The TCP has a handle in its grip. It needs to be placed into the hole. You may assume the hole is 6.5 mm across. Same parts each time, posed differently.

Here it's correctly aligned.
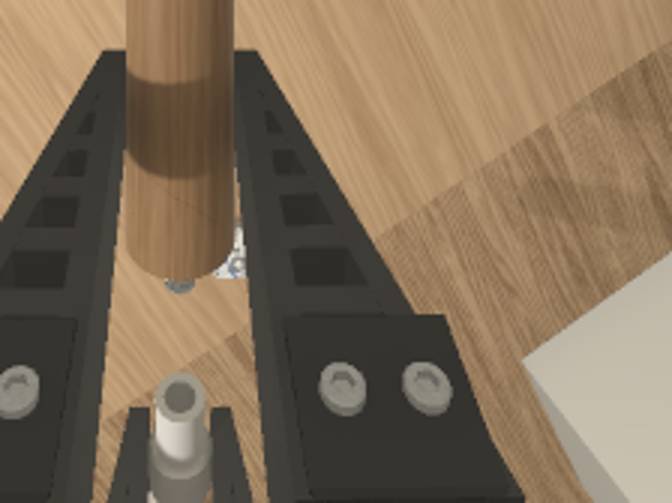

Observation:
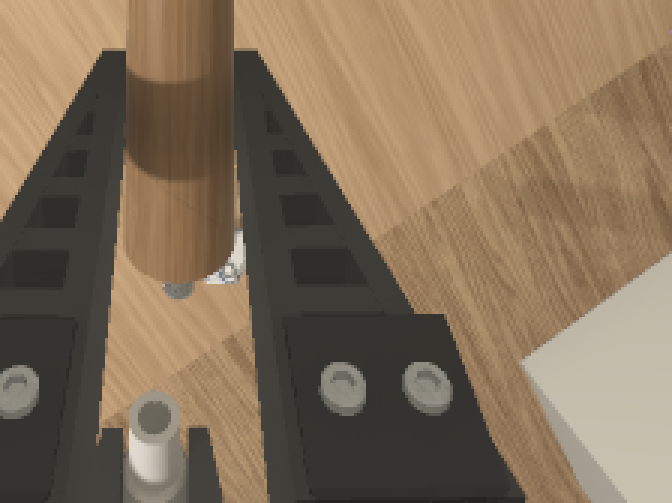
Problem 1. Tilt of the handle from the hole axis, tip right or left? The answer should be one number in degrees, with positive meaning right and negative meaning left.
-0.5

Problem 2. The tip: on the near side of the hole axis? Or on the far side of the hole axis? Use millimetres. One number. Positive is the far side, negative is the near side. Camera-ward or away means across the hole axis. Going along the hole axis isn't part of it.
4.2
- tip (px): [178, 288]
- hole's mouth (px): [154, 417]

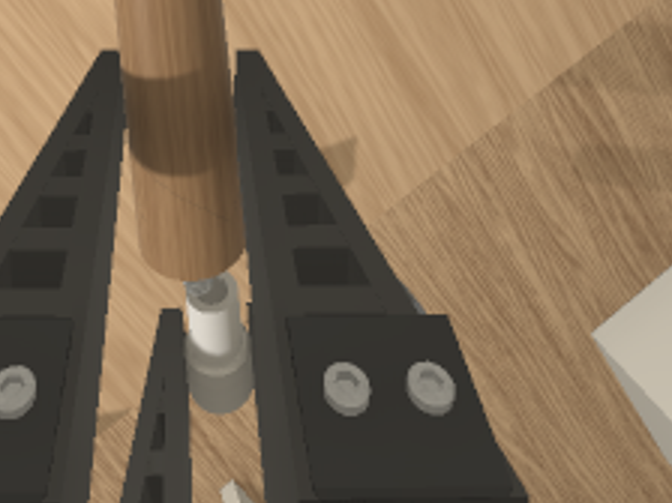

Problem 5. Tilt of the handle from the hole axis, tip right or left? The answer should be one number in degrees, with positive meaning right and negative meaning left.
0.0
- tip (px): [198, 282]
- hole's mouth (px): [211, 289]

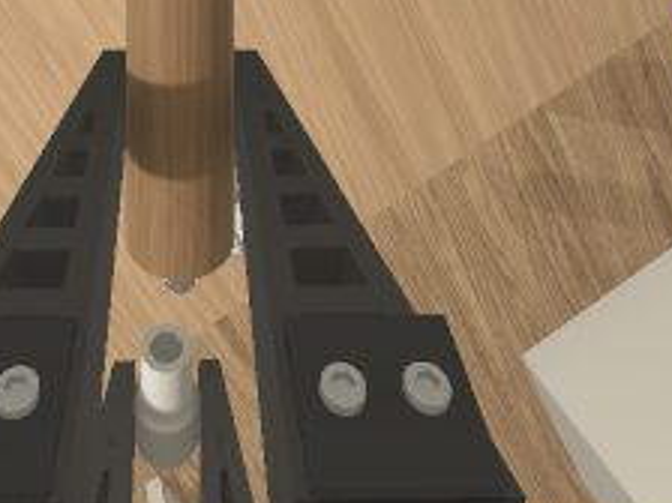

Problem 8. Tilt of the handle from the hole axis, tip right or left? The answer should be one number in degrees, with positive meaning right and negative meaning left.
0.0

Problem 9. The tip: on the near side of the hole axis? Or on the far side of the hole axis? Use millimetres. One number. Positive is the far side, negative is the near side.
1.7
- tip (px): [180, 281]
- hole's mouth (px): [166, 347]

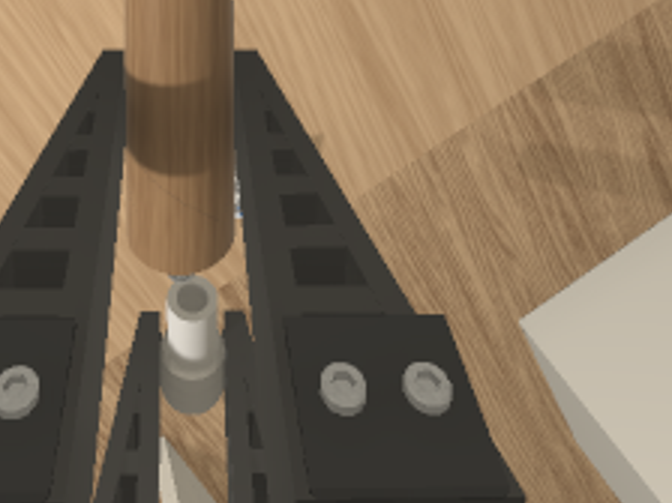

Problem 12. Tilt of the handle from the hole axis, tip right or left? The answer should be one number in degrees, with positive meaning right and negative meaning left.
0.2

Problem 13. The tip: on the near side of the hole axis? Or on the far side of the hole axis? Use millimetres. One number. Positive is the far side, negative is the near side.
0.2
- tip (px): [181, 270]
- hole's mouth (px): [192, 297]

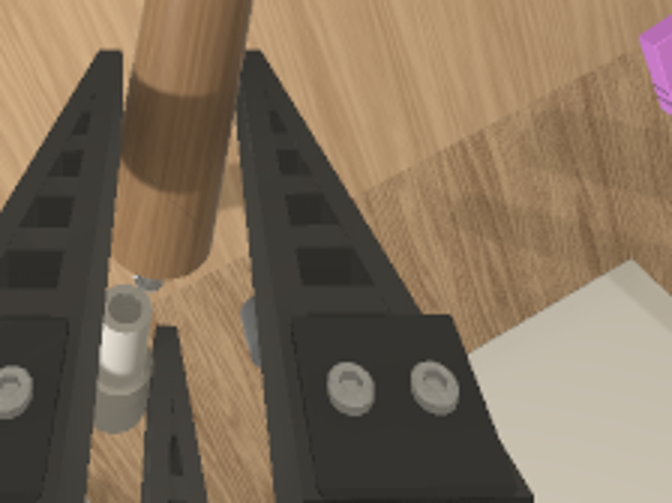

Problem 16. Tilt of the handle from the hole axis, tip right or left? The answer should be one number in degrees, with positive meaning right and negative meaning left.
-1.8

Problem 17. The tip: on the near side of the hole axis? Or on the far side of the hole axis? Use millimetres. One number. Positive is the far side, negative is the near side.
4.2
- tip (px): [148, 280]
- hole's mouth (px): [125, 307]

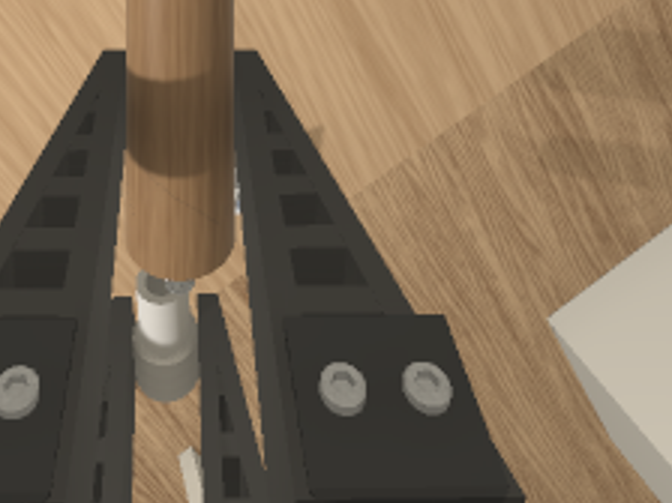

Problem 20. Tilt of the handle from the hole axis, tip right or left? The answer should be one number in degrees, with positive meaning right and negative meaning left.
-2.6

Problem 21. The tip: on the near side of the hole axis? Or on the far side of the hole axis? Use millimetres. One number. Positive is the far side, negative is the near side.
-0.9
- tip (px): [180, 281]
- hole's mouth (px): [162, 280]

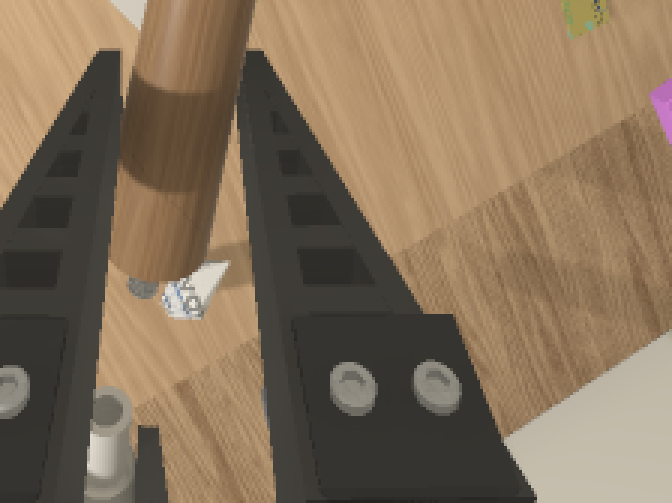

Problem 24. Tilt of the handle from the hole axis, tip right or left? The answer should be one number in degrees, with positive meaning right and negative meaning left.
-6.2

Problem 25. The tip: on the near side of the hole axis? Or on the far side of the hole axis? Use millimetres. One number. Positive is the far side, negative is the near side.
-0.4
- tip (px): [142, 287]
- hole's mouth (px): [106, 410]
